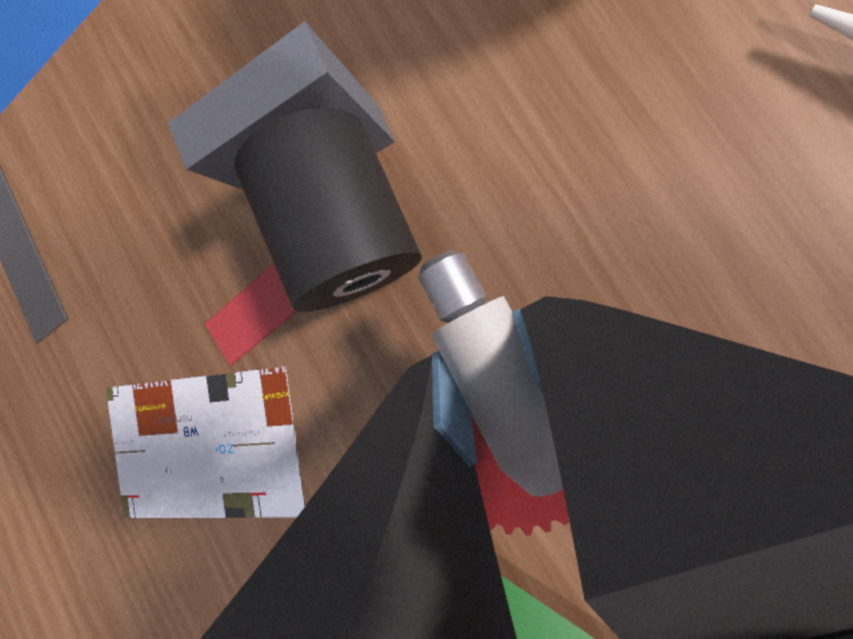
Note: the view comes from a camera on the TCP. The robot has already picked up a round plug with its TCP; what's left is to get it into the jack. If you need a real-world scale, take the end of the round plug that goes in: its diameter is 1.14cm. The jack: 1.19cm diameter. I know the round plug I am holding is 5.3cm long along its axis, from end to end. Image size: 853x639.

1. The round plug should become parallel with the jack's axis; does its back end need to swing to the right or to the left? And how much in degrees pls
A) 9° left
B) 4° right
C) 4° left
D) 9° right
C
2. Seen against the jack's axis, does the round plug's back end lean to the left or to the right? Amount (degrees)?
right, 4°
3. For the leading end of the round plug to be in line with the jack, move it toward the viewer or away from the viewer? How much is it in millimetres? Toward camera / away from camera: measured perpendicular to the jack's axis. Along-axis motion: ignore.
away, 26 mm
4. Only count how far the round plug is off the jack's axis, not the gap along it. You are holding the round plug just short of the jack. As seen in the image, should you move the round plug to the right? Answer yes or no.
No
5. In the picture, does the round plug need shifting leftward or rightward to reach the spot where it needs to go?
It needs shifting leftward.
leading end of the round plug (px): (437, 259)
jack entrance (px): (362, 283)
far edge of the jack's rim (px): (365, 286)
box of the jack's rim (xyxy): [342, 274, 381, 292]
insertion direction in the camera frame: [-0.40, -0.91, 0.08]
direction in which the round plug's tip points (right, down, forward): [-0.46, -0.88, 0.10]
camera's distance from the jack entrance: 12.1 cm
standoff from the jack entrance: 7 mm
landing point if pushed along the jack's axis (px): (424, 229)
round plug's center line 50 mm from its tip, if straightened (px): (533, 473)
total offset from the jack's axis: 33 mm
